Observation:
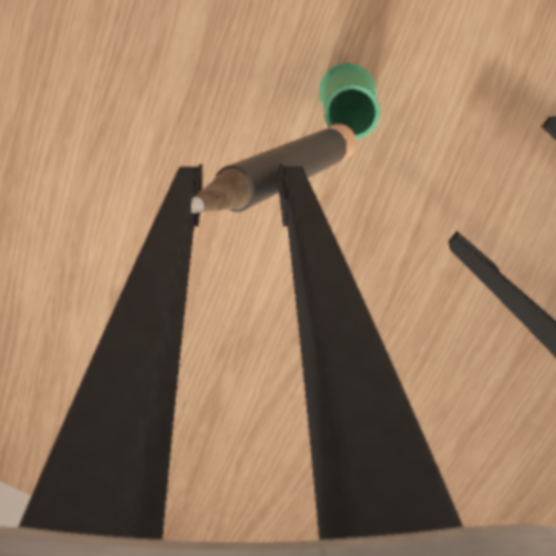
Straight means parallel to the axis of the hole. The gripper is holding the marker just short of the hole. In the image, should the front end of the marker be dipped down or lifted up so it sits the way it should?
up
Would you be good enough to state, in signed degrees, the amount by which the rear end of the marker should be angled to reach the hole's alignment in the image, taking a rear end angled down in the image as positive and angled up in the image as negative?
+2°
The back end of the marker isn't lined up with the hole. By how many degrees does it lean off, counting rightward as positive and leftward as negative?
-25°
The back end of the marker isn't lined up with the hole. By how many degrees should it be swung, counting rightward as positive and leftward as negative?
+25°
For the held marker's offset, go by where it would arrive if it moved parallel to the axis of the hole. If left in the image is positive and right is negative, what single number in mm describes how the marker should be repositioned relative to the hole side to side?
-3.6 mm
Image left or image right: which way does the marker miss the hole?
Image left
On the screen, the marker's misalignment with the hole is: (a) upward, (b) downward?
(b) downward
